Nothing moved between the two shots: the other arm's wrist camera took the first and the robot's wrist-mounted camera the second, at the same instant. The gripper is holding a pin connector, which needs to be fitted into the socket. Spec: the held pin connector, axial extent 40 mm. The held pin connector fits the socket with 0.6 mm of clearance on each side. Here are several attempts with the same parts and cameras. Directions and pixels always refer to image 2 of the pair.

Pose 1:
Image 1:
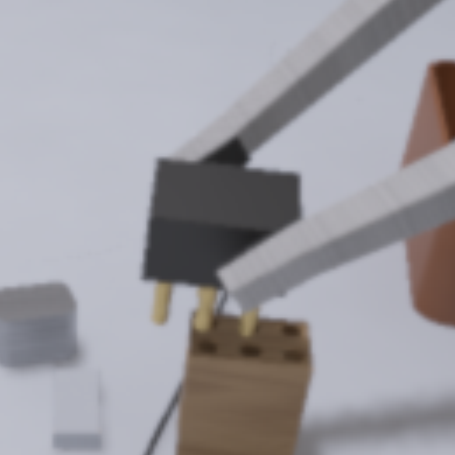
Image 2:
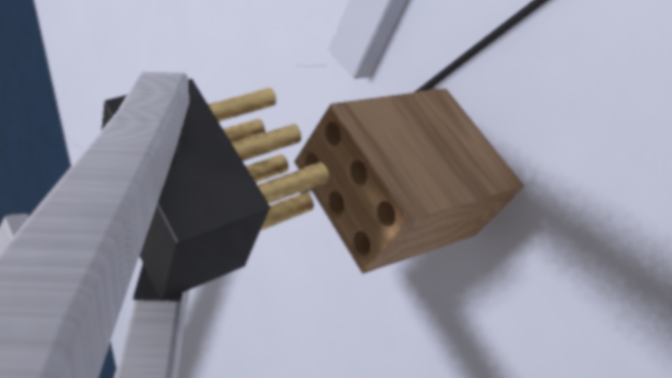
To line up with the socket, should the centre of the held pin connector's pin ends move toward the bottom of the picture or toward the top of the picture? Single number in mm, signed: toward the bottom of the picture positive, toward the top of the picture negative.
12
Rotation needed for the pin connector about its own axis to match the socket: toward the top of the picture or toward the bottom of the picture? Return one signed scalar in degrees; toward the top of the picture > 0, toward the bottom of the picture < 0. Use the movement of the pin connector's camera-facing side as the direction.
0.1
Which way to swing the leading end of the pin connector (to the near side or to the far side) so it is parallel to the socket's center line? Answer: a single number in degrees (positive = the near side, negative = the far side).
-7.6
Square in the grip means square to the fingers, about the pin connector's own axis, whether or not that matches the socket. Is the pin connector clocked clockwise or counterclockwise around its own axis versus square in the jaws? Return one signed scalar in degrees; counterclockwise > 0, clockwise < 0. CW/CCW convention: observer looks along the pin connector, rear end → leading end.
-23.4
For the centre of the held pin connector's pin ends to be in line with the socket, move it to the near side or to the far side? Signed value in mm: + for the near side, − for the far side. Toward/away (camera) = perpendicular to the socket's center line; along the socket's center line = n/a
8
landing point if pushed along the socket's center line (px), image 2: (315, 144)
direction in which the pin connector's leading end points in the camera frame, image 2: [0.82, -0.23, 0.52]

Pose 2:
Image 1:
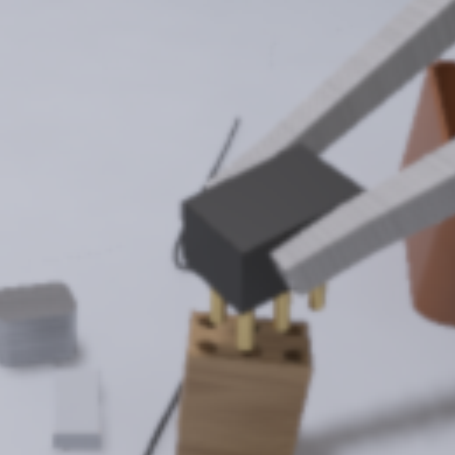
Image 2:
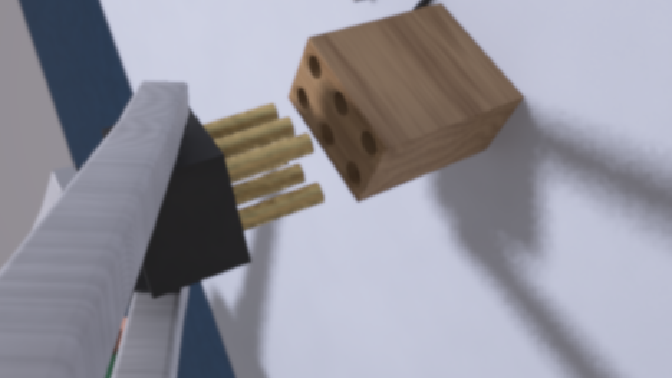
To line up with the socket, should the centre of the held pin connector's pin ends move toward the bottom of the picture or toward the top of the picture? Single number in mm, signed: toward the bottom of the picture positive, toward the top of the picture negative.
-4
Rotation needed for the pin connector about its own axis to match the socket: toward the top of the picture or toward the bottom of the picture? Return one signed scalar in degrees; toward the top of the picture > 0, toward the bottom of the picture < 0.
-37.2
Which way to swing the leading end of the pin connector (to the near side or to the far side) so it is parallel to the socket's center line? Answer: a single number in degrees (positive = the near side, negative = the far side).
-13.6
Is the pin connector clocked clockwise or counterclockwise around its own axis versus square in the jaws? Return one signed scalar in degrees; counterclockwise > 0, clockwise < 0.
12.2
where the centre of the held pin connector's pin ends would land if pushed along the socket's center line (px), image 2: (335, 136)
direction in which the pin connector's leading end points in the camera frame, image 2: [0.92, -0.29, 0.26]
